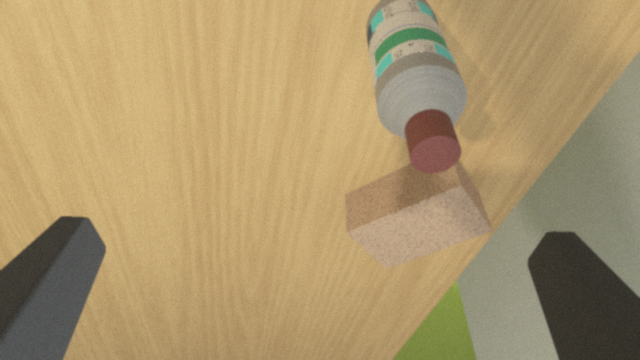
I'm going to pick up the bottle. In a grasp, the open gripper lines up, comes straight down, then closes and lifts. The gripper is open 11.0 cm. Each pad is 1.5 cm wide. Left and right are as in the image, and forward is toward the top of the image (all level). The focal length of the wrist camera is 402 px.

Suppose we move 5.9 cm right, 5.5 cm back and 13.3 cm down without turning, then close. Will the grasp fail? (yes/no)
no

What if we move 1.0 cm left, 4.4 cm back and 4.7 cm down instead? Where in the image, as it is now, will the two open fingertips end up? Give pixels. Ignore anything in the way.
(161, 207) and (429, 215)

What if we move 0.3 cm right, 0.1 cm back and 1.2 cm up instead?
(91, 275) and (564, 290)
